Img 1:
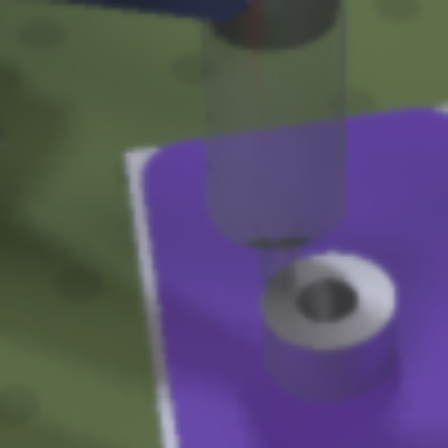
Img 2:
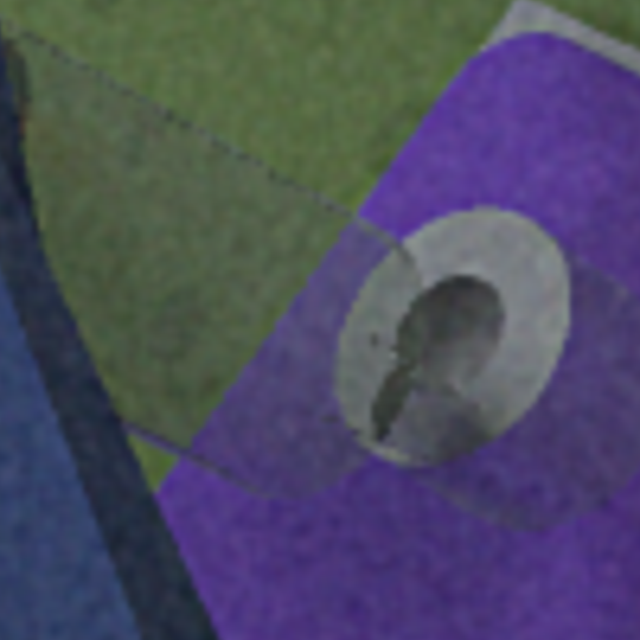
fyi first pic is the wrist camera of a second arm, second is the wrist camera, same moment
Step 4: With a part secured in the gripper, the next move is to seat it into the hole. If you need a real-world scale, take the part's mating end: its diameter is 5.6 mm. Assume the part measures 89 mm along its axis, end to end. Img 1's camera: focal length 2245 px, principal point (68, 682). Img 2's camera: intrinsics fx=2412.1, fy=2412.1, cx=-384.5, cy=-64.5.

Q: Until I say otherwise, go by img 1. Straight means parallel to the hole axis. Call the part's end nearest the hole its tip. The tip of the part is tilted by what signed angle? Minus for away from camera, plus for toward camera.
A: +4°
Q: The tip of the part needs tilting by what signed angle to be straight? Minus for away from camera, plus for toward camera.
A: -4°
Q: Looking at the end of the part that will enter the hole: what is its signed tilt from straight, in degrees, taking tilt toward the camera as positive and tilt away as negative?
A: 4°
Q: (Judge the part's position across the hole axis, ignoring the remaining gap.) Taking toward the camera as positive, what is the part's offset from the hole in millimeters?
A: -4.0 mm
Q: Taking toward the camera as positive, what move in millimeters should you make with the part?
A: 4.0 mm
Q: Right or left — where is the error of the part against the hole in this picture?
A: Left
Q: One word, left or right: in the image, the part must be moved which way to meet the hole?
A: right
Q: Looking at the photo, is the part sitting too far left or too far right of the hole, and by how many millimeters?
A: Too far left, 6.2 mm
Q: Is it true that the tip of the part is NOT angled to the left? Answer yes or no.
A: no
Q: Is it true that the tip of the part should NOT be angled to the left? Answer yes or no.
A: yes
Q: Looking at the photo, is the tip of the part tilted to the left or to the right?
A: To the left.
